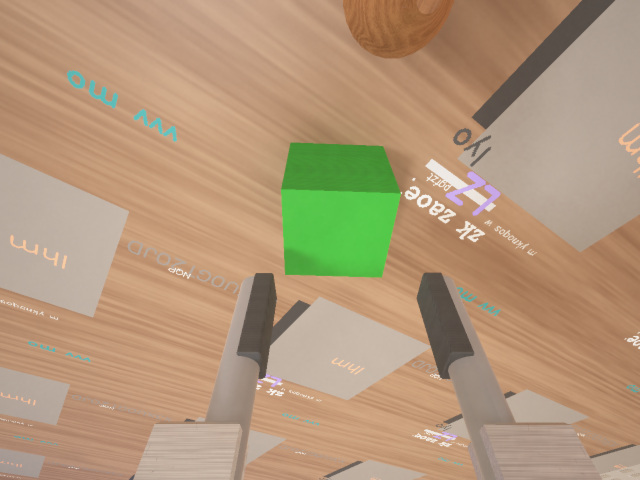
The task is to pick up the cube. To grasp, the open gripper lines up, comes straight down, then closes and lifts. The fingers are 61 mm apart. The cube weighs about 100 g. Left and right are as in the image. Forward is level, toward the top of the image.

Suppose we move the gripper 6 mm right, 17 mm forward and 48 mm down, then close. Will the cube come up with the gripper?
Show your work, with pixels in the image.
Open fingertips: (295, 193) and (415, 192)
Their height above the table: 19 mm
Way in: a finger hits the cube at (283, 240).
Answer: No
